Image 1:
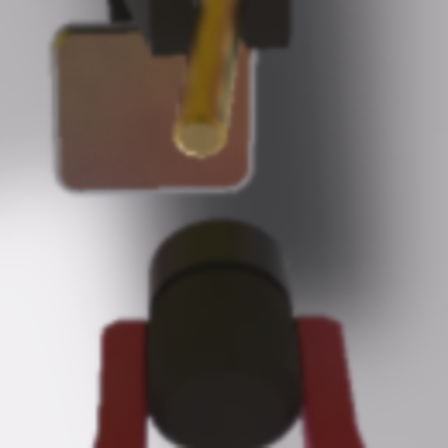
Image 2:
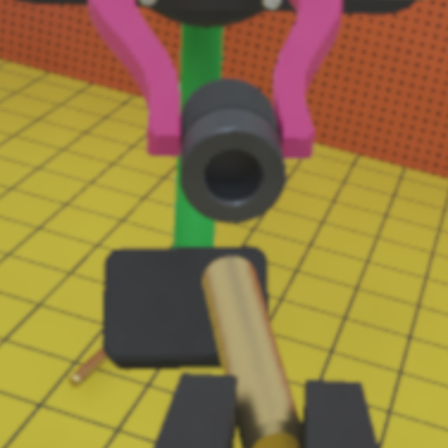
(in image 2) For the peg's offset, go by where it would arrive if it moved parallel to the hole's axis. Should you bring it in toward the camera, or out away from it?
In toward the camera
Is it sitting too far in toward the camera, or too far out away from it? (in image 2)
Too far out away from it
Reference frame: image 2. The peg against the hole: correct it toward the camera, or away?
toward the camera
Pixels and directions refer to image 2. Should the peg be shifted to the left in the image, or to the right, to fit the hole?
It should be shifted to the right.
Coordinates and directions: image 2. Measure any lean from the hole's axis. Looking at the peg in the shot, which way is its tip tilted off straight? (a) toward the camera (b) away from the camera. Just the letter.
a
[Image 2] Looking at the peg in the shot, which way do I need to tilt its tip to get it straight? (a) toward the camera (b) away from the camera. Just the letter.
b
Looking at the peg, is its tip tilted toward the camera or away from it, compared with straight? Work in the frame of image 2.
toward
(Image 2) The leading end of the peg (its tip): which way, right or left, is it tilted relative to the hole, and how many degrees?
Left, 6°
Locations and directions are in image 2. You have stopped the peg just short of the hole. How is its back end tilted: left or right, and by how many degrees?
Right, 6°
